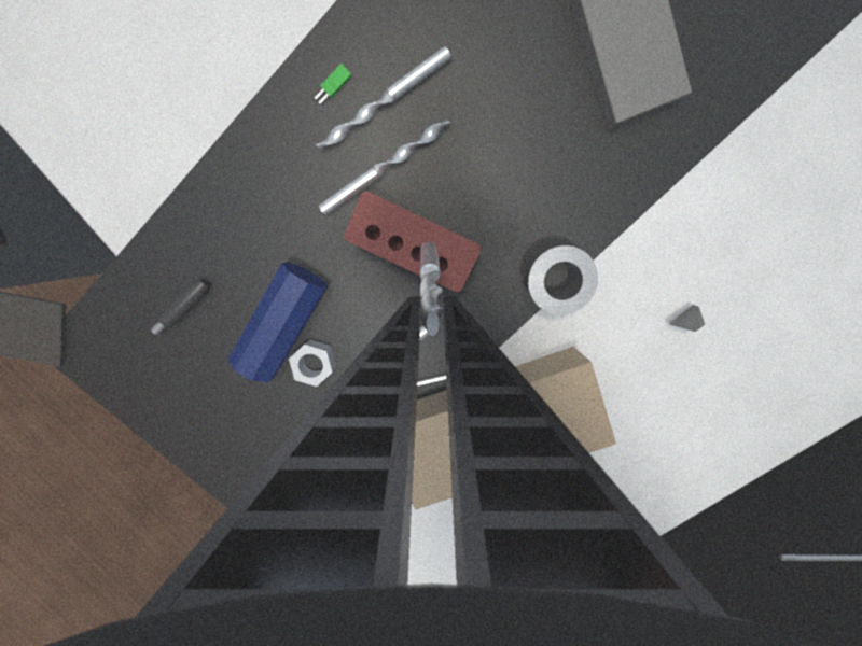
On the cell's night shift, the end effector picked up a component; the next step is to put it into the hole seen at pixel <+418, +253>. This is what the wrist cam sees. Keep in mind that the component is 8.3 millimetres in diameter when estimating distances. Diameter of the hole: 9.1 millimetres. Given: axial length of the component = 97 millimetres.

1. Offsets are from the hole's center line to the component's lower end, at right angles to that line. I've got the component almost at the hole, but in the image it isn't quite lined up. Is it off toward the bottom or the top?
top
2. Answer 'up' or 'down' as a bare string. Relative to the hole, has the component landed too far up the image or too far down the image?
up
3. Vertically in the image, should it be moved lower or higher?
Lower
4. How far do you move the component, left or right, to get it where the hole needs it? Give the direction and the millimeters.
6 mm left
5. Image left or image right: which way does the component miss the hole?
Image right
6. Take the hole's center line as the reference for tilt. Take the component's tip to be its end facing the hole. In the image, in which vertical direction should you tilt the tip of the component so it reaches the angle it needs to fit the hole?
Down
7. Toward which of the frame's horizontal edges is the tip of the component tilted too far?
Toward the top edge
